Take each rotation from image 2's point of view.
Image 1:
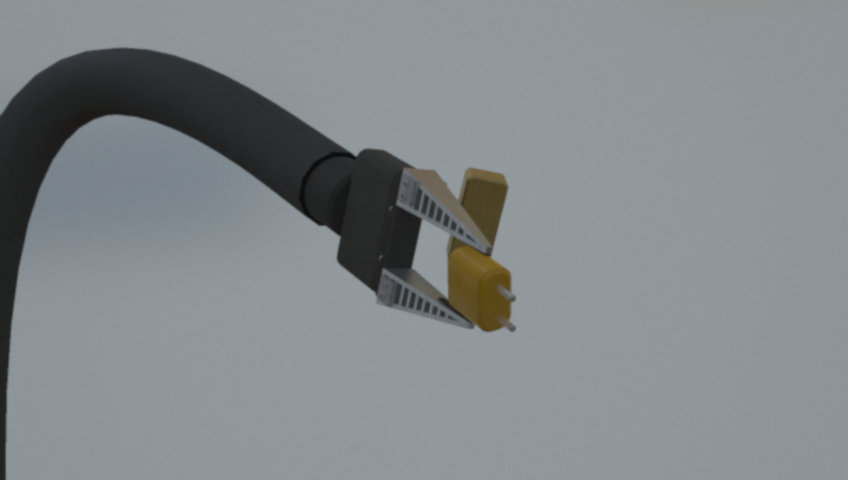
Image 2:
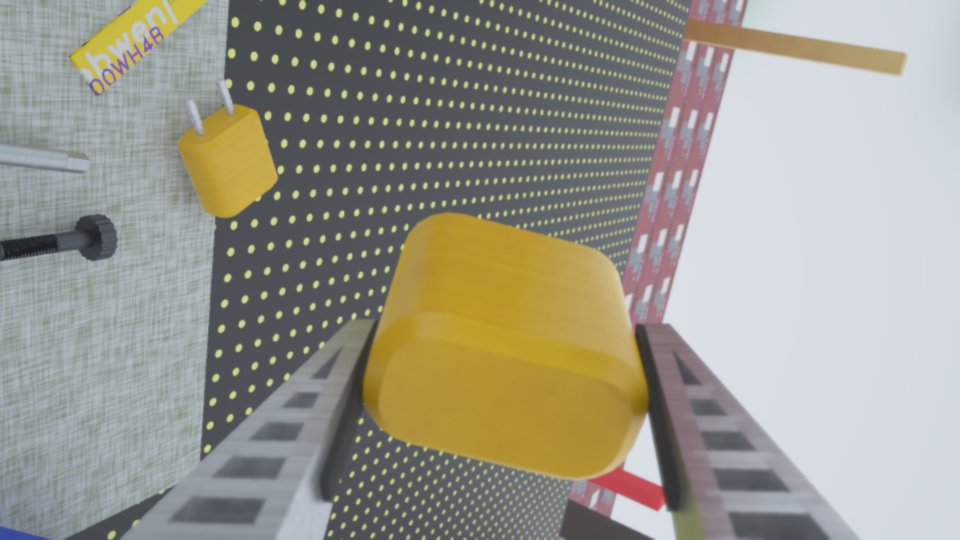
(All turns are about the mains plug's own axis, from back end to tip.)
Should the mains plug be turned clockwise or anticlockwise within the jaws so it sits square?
anticlockwise
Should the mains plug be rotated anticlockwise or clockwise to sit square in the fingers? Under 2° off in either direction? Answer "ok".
anticlockwise
